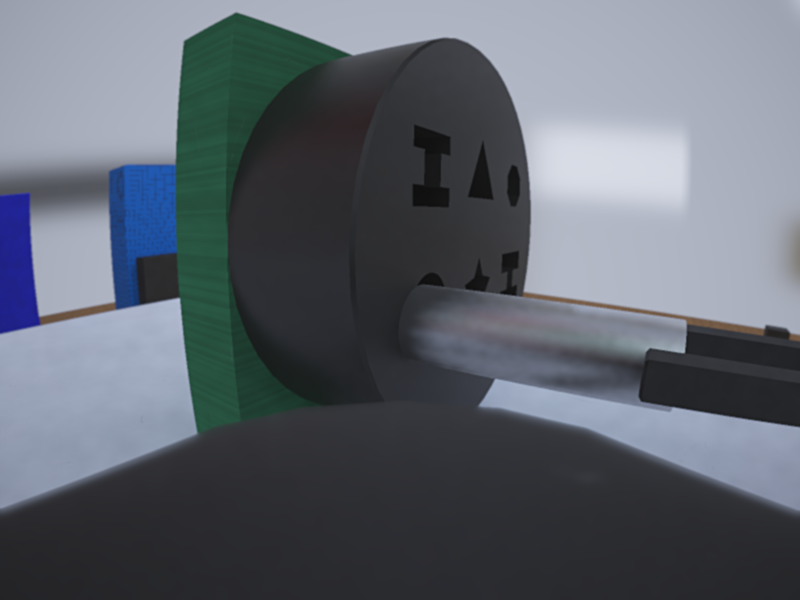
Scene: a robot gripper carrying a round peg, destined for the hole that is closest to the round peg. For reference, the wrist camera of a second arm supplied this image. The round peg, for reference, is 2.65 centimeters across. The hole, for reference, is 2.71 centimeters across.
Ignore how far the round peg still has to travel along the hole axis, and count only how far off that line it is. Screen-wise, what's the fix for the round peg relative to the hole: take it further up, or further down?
Take it further up on the screen.
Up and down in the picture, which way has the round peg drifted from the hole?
Down
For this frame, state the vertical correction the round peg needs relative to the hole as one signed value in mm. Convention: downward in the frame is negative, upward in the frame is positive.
+5 mm
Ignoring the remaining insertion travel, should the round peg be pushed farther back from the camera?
Yes.
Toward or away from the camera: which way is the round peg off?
Toward the camera
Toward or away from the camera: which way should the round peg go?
Away from the camera
